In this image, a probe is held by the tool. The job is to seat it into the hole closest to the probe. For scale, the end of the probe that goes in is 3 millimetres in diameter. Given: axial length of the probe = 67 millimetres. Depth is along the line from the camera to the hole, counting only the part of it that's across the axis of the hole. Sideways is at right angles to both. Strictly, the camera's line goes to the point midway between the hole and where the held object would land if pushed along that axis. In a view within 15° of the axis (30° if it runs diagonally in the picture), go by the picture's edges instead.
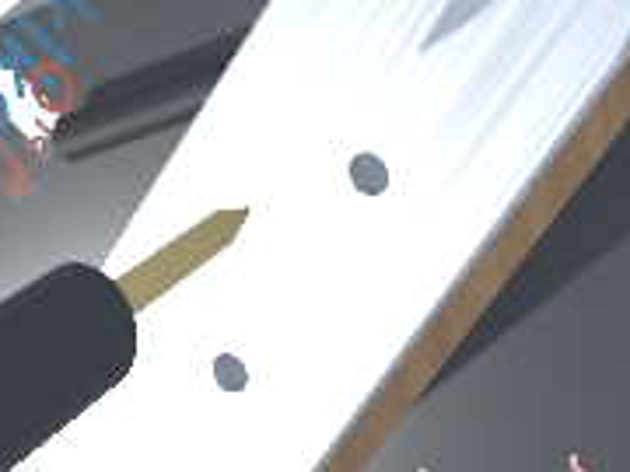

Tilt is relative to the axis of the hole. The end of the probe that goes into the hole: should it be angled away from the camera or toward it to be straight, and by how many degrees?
Toward the camera, 1.7°
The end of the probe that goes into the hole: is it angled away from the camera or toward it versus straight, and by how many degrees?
Away from the camera, 1.7°
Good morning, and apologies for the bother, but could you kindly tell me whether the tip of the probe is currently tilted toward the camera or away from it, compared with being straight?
Away
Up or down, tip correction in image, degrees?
Up 1.7°
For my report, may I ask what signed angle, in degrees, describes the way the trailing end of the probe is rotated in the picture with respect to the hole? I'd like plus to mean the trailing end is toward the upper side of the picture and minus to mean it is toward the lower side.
+1.7°
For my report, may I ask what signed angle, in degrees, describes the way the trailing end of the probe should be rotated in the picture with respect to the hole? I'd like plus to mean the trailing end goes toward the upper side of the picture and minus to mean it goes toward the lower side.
-1.7°
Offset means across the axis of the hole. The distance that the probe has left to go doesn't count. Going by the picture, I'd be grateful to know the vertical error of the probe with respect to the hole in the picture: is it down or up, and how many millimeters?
Up, 4.3 mm
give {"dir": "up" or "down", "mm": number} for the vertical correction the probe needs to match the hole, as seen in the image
{"dir": "down", "mm": 4.3}
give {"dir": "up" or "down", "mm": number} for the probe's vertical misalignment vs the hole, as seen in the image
{"dir": "up", "mm": 4.3}
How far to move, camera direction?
4.3 mm toward the camera.
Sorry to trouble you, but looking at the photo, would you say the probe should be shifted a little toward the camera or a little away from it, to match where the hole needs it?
toward
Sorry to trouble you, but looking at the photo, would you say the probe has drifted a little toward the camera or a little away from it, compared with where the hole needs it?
away
